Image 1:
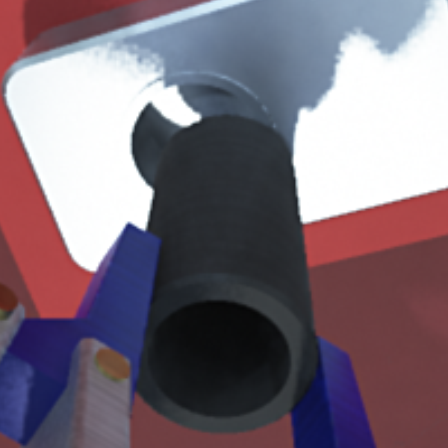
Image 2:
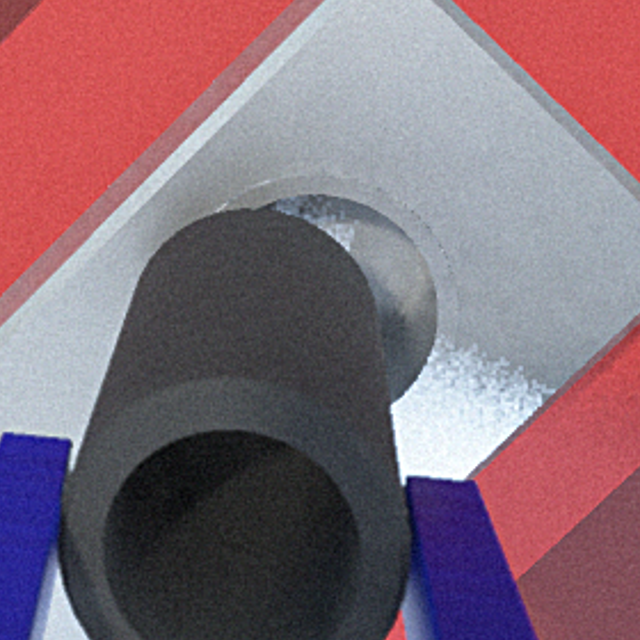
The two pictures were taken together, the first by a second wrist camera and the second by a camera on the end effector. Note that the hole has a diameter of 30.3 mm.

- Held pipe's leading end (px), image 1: (226, 178)
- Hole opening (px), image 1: (197, 147)
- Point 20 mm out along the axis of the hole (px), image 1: (188, 191)
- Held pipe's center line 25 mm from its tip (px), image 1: (223, 245)
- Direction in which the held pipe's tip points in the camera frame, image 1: [0.07, -0.32, 0.94]
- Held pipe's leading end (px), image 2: (253, 330)
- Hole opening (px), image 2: (315, 313)
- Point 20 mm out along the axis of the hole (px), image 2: (324, 374)
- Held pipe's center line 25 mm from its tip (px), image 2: (245, 412)
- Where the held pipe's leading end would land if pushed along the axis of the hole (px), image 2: (252, 311)
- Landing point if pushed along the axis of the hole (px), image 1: (227, 164)
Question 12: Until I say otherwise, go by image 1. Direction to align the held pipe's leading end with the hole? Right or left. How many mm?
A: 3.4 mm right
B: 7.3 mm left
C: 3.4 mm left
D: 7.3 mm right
B
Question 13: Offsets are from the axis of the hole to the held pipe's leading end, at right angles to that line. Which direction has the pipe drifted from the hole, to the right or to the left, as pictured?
It has drifted to the right.
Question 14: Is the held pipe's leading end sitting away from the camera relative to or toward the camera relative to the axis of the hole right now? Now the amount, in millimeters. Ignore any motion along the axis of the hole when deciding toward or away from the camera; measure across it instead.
Away, 2.7 mm
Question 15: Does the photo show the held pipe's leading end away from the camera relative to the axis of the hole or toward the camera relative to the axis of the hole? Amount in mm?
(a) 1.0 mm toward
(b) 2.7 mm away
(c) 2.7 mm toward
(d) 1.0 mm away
b
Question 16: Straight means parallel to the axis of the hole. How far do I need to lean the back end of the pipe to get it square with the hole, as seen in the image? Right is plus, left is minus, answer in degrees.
-2.3°
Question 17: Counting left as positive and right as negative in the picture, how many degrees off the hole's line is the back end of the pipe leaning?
-2.3°
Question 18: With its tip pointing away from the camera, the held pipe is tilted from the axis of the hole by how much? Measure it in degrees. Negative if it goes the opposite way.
-1.5
